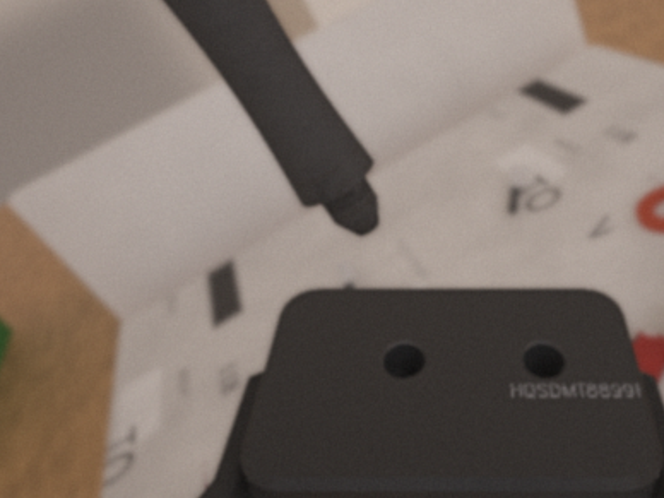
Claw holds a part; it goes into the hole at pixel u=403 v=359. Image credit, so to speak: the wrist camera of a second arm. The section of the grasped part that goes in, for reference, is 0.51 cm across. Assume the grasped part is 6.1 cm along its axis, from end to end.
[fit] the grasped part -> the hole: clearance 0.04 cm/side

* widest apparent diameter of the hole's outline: 42 px
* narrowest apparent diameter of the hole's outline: 34 px
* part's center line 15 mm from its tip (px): (283,100)
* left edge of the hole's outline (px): (382,362)
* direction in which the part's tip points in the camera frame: [0.46, 0.79, 0.40]
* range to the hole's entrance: 8.9 cm
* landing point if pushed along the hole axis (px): (388,401)

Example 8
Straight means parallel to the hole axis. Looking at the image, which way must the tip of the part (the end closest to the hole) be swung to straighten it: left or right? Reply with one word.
left

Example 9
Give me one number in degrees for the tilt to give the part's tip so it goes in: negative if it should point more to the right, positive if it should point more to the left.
+25°

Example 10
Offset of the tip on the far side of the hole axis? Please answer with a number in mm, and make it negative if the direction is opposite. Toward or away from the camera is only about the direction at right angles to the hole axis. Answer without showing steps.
-6

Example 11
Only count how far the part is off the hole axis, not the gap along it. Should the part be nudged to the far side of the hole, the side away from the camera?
Yes

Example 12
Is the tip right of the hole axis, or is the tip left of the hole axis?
left

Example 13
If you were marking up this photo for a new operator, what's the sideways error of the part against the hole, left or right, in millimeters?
Left, 3 mm

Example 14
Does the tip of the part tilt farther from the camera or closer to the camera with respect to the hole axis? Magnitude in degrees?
16 deg closer

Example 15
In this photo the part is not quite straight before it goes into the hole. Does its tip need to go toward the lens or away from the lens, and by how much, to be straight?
Away from the lens, 16°
